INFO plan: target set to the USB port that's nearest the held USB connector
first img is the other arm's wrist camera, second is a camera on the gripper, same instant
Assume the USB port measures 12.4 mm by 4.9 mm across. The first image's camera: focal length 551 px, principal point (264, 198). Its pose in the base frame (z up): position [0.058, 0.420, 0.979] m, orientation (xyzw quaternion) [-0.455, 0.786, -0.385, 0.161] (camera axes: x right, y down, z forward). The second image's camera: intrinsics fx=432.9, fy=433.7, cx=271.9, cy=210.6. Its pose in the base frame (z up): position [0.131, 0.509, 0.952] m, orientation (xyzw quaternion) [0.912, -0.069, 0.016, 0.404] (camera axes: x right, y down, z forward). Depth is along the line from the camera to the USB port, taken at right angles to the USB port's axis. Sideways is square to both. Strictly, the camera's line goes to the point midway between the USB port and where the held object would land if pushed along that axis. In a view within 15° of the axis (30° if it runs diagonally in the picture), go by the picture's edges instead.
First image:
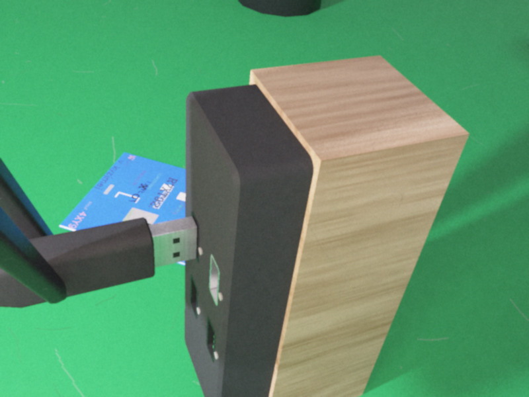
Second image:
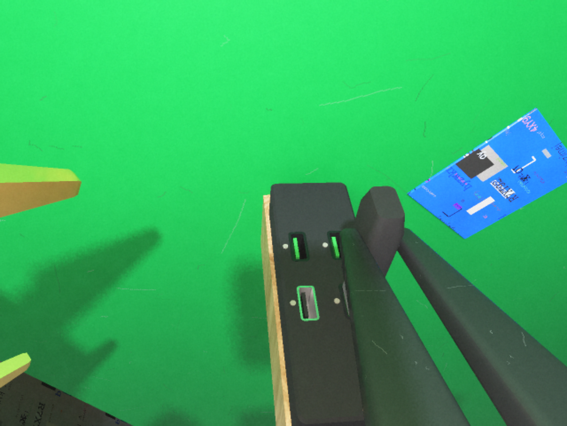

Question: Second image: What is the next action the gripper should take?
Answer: It's lined up and straight, so guide it straight in.
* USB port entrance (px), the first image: (195, 237)
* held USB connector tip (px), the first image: (194, 237)
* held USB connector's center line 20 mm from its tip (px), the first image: (119, 253)
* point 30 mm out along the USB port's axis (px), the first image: (79, 262)
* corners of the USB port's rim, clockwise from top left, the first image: (192, 214), (198, 226), (197, 259), (192, 247)
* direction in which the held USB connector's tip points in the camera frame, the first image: [0.92, -0.18, 0.35]
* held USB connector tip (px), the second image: (351, 300)
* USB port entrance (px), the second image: (351, 300)
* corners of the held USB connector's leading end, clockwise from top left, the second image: (342, 286), (354, 285), (361, 315), (348, 315)
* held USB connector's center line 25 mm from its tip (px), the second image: (366, 258)
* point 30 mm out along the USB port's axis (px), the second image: (369, 248)
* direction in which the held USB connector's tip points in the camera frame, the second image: [-0.06, 0.68, 0.74]
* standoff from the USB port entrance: 0.0002 m
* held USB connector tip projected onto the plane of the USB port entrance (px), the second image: (351, 300)
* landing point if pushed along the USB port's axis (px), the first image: (195, 237)

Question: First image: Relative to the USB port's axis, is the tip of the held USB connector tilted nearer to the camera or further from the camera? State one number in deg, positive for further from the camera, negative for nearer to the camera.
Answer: 0
